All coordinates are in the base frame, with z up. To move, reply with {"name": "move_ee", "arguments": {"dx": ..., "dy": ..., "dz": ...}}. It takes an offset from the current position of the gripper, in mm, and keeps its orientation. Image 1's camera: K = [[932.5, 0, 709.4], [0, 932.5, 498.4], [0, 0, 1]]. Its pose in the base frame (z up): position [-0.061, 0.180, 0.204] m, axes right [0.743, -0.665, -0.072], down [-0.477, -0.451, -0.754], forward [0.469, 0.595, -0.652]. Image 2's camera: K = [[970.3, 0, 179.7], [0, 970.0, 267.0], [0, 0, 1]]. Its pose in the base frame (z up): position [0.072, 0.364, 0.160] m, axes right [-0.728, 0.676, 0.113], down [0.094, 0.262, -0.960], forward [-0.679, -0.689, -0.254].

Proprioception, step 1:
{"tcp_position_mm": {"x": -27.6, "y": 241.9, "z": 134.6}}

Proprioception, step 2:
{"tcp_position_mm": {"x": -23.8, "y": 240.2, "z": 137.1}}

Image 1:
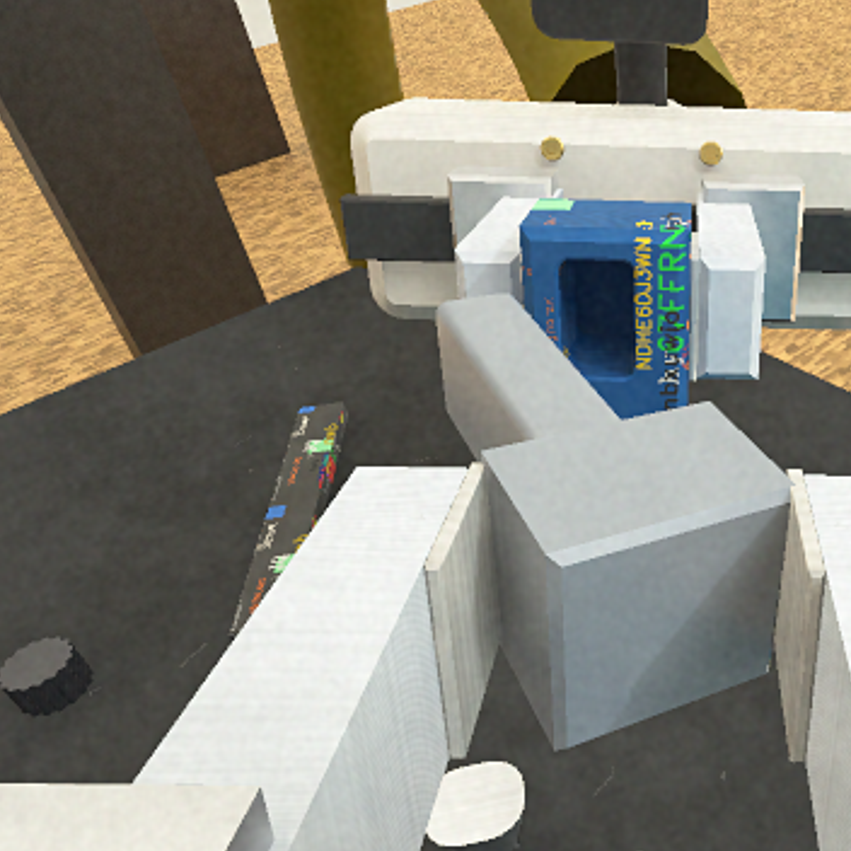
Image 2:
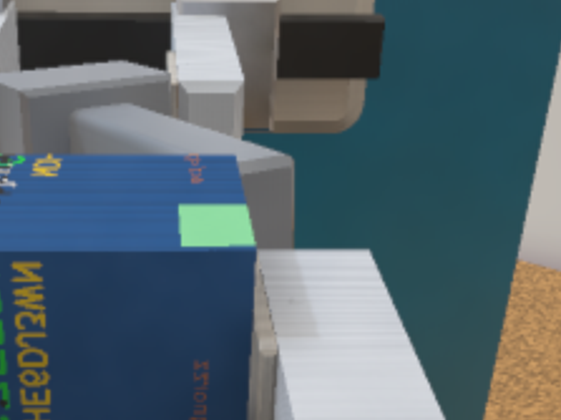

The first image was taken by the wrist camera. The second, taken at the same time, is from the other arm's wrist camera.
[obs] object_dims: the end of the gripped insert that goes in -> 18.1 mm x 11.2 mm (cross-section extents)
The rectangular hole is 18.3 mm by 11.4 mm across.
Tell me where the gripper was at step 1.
{"x": -27.6, "y": 241.9, "z": 134.6}

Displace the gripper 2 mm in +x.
{"name": "move_ee", "arguments": {"dx": 2.0, "dy": 0.0, "dz": 0.0}}

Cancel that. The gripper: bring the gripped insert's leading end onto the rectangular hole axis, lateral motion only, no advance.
{"name": "move_ee", "arguments": {"dx": 12.3, "dy": -10.3, "dz": -0.2}}
